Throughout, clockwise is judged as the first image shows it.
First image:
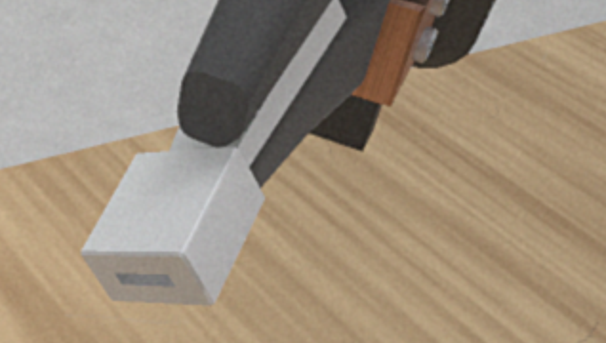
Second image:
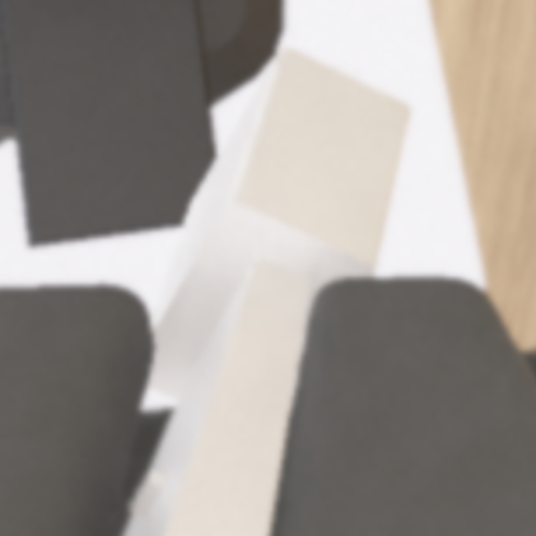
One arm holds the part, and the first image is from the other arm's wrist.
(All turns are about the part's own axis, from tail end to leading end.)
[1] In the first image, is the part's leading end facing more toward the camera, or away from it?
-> toward

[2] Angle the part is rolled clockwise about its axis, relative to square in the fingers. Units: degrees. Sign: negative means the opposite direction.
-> -31

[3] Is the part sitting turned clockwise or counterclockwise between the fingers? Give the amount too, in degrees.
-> counterclockwise, 31°
